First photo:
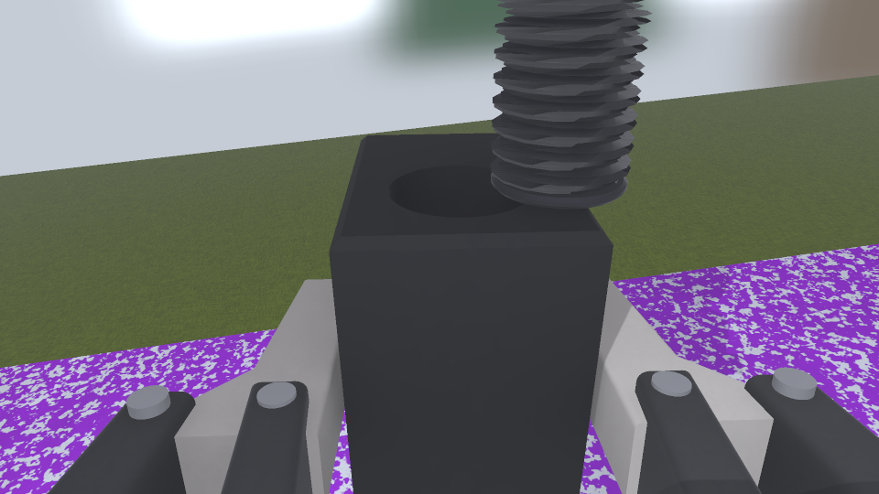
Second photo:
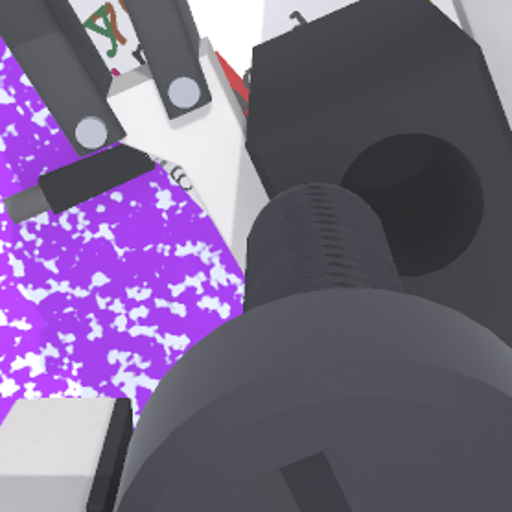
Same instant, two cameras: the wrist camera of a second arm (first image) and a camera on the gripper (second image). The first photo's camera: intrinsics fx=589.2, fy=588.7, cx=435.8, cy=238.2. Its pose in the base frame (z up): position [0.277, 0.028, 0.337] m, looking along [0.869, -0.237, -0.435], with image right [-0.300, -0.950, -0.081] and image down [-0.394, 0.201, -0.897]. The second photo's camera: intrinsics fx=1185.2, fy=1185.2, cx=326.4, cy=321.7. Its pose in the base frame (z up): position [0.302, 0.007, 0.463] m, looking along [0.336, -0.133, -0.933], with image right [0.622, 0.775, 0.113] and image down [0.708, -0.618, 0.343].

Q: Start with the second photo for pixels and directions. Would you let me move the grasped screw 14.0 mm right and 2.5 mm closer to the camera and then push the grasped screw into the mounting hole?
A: Yes. It's already straight, so go ahead.
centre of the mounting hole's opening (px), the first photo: [459, 188]
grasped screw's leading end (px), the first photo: [557, 184]
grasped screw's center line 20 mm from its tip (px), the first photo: [569, 40]
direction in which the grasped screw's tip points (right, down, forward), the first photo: [0.01, 0.90, 0.44]
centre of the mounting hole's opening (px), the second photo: [410, 206]
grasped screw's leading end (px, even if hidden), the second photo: [316, 249]
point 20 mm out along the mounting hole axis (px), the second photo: [428, 251]
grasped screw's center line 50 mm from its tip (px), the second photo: [335, 404]
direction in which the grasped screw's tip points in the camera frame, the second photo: [-0.05, -0.37, 0.93]
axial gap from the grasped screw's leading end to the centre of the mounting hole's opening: 0.2 mm
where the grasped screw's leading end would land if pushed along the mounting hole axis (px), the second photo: [316, 248]
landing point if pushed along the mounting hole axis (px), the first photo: [557, 185]

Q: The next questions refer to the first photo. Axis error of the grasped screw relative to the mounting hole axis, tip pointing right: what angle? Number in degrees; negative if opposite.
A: 0.0
